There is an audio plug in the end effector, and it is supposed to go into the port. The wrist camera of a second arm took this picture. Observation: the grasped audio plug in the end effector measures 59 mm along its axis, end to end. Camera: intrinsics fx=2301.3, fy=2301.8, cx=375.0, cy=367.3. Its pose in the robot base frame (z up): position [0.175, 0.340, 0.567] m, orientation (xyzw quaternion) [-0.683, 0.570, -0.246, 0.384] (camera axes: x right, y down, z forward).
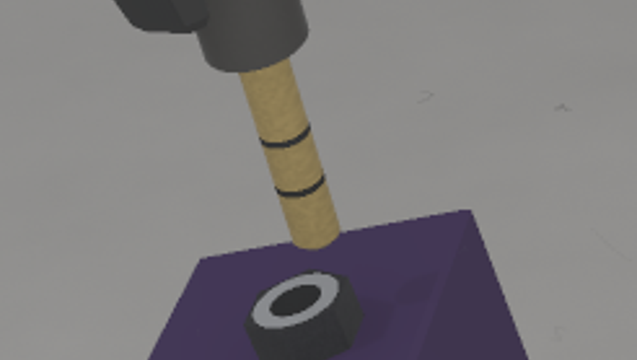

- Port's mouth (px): (295, 300)
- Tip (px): (317, 238)
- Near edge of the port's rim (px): (300, 312)
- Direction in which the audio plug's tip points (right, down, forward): [0.23, 0.74, 0.63]
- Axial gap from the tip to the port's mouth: 5.4 mm
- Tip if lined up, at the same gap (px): (280, 265)
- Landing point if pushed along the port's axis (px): (332, 273)
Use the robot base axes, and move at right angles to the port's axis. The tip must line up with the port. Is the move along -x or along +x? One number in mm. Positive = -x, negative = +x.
+5.0
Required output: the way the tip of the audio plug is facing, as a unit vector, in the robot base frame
[0.10, -0.11, -0.99]
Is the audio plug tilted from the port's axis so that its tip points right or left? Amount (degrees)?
Left, 5°
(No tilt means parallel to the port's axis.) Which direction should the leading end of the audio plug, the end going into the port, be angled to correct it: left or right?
right
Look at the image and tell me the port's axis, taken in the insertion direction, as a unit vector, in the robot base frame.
[0.00, -0.25, -0.97]
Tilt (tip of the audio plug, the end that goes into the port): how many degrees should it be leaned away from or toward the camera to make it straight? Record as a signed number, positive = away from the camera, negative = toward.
-9°
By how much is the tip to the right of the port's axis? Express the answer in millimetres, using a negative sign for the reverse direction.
+5.7
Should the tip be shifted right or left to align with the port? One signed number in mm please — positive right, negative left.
-5.7
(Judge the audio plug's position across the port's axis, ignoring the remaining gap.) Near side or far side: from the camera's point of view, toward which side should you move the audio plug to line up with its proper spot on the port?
Near side
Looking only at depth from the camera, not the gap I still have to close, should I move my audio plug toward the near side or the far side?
Toward the near side.
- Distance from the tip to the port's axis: 6.3 mm
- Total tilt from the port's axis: 10°
